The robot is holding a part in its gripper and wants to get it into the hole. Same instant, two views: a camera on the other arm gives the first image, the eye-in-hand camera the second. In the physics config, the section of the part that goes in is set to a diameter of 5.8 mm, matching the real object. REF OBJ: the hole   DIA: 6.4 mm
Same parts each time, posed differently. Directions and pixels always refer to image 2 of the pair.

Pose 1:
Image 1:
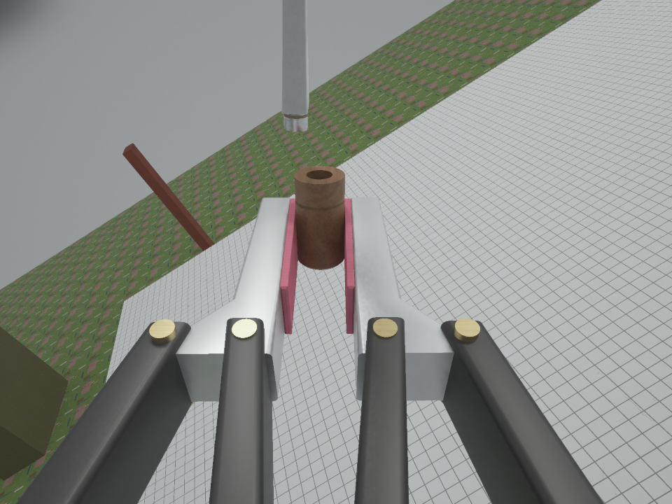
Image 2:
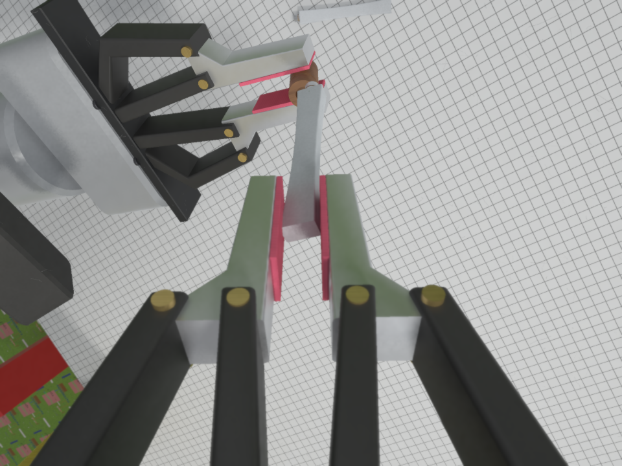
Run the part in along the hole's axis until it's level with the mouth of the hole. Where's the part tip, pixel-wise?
(312, 77)

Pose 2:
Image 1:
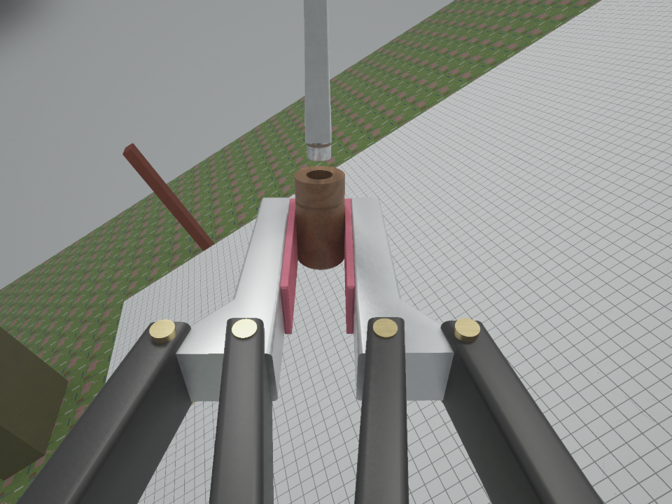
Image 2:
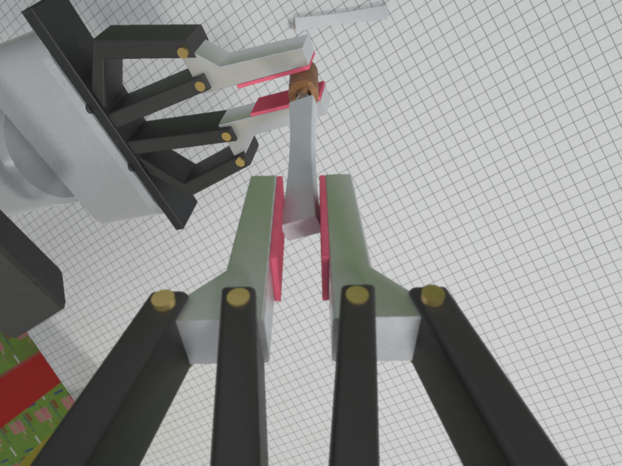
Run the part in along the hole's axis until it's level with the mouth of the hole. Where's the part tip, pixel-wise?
(303, 95)

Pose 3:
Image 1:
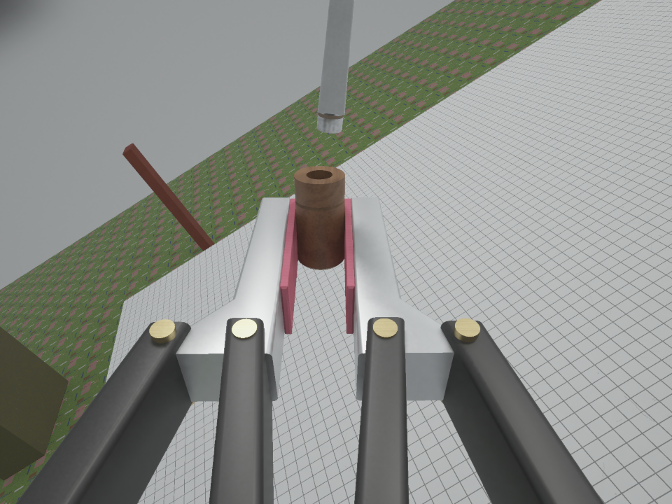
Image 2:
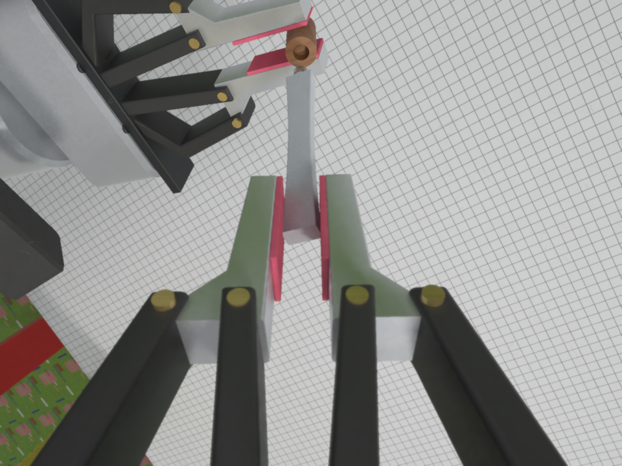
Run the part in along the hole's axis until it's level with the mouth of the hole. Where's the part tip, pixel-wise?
(301, 59)

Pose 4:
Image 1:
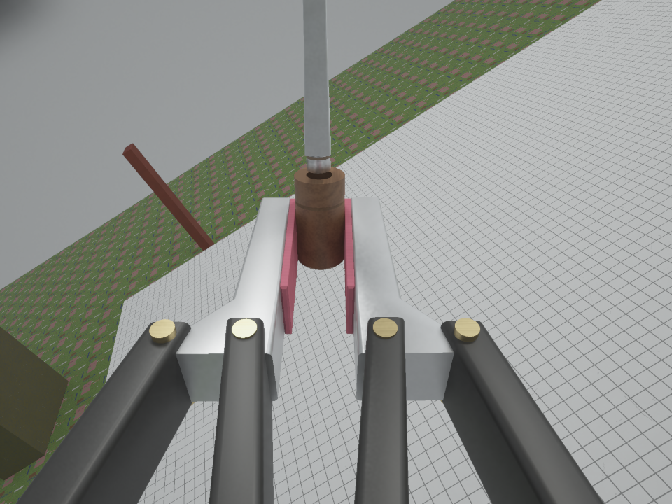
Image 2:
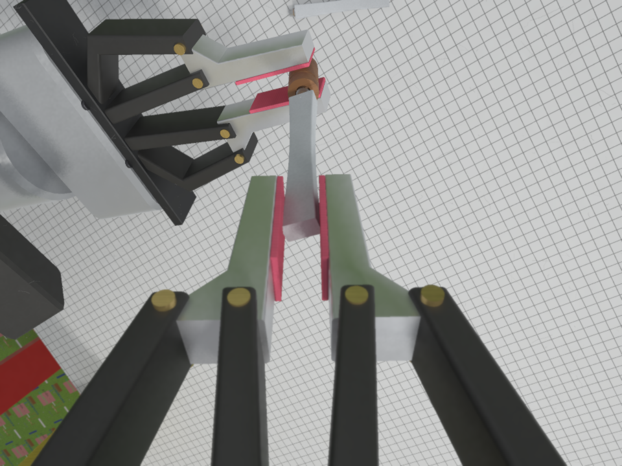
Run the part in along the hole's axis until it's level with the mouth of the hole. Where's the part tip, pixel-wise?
(303, 92)
